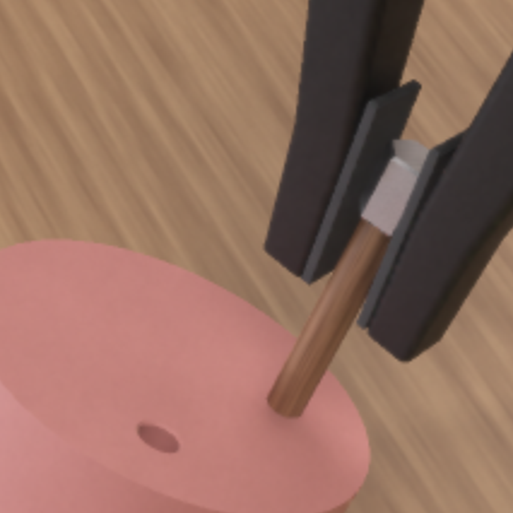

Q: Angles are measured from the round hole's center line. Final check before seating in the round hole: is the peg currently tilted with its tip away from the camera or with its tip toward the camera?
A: It is tilted with its tip 7° away from the camera.
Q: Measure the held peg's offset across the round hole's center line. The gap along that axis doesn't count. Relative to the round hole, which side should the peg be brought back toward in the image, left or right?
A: Left
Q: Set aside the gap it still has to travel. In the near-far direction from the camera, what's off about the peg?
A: It's too far from the camera.
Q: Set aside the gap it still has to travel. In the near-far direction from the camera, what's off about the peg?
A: It's too far from the camera.
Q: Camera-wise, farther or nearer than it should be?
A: Farther
